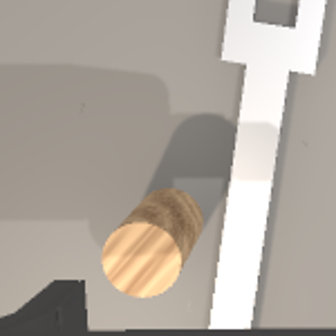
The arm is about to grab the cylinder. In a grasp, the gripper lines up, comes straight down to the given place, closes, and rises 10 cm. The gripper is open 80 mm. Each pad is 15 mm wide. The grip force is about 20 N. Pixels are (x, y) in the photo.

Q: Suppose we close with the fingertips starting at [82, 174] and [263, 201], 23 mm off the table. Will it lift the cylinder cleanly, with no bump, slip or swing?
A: No.
